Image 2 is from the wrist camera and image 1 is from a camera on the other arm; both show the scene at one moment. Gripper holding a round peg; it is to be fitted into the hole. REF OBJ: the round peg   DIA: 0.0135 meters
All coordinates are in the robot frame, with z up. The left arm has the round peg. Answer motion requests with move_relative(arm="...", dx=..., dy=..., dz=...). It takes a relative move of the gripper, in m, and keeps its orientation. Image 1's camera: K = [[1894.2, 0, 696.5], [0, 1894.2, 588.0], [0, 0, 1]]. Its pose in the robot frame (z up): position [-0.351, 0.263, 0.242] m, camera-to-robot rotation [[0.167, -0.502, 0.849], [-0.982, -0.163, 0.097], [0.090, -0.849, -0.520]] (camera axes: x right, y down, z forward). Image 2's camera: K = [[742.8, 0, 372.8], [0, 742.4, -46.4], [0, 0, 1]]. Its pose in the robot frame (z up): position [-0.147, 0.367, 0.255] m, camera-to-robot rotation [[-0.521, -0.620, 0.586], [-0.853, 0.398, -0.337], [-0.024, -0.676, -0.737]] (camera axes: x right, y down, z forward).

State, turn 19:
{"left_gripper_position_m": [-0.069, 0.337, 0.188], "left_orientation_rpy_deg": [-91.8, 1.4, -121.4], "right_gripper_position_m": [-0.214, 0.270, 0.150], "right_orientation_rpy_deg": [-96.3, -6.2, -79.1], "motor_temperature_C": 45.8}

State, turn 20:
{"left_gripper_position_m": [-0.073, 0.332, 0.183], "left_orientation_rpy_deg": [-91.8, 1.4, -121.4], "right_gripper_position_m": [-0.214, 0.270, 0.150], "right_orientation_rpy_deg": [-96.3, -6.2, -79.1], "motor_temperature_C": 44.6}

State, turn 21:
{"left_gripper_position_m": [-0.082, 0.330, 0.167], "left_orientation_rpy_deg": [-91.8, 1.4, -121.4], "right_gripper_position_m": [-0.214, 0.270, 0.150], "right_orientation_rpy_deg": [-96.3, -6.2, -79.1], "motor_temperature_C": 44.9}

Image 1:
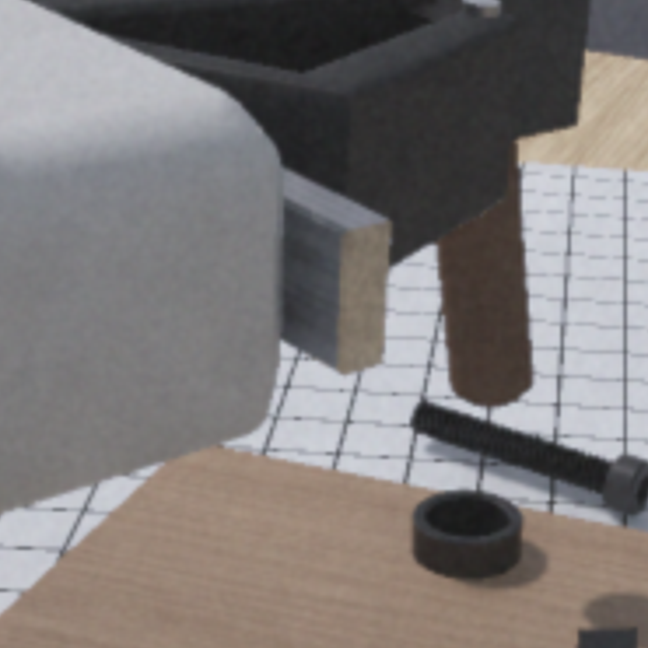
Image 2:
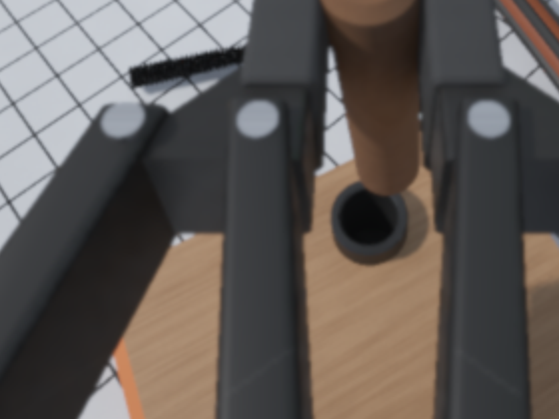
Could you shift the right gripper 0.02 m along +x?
move_relative(arm="right", dx=0.020, dy=0.000, dz=0.000)
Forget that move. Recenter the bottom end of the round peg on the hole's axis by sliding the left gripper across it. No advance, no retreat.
move_relative(arm="left", dx=0.002, dy=0.004, dz=0.000)
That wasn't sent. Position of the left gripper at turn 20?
[-0.073, 0.332, 0.183]
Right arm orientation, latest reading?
[-96.3, -6.2, -79.1]
